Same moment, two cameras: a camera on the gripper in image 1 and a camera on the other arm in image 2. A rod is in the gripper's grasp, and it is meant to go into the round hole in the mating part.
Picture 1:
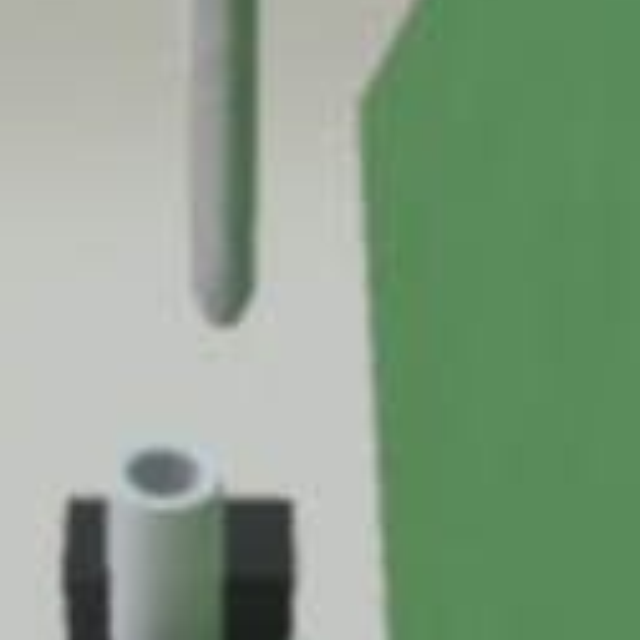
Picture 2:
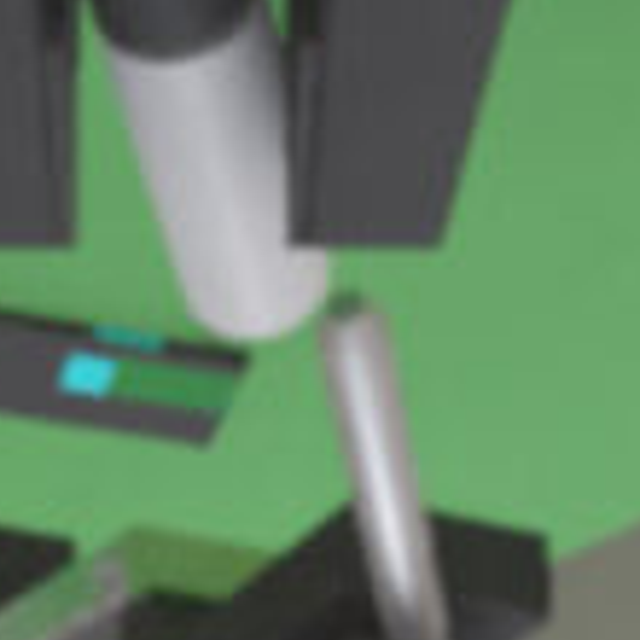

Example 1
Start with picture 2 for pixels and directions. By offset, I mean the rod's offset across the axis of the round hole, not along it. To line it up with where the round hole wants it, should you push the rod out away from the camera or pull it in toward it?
Pull in

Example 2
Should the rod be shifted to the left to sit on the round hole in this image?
Yes

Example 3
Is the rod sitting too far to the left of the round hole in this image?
No
